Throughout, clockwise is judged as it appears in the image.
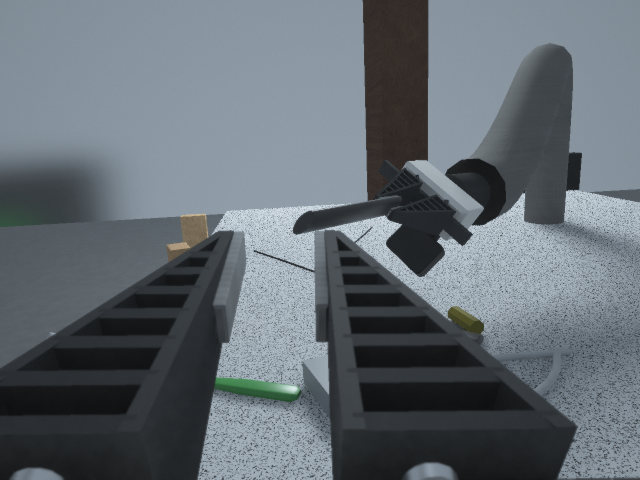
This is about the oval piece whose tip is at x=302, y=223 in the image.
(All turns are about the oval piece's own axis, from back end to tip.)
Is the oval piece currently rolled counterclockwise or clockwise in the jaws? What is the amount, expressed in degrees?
Clockwise, 15 degrees
